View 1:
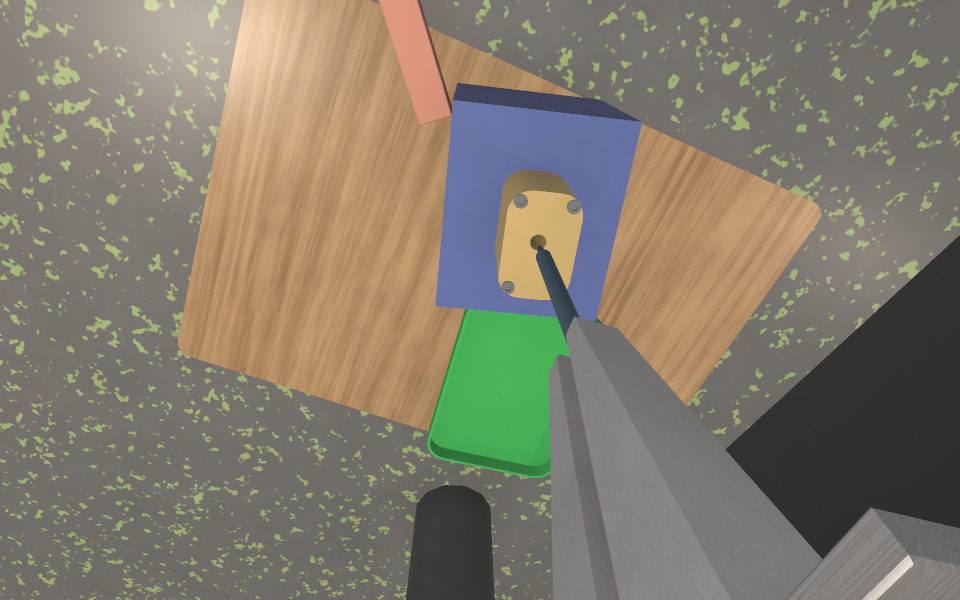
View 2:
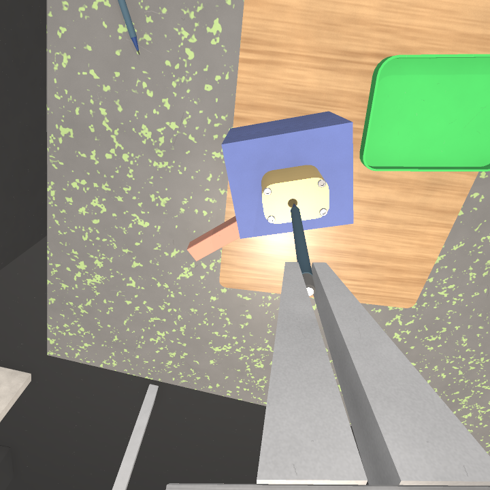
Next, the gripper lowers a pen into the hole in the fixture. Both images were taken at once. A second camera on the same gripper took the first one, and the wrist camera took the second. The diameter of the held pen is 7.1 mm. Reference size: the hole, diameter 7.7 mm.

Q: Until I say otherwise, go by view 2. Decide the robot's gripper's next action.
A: Swing the pen's rear end 2° to the right, pivoting on its leading end. Shift the pen 0.9 mm to the left. Then guide it straight in.
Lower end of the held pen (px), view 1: [539, 245]
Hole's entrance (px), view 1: [538, 242]
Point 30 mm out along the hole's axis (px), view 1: [546, 266]
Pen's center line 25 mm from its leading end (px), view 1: [546, 263]
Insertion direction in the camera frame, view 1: [-0.01, -0.44, 0.90]
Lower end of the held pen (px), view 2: [293, 203]
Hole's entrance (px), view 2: [292, 203]
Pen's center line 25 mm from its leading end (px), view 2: [295, 215]
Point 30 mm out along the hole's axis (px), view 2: [296, 217]
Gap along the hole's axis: 1.9 mm
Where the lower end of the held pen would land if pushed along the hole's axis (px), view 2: [293, 202]
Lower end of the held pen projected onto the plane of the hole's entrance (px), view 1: [538, 244]
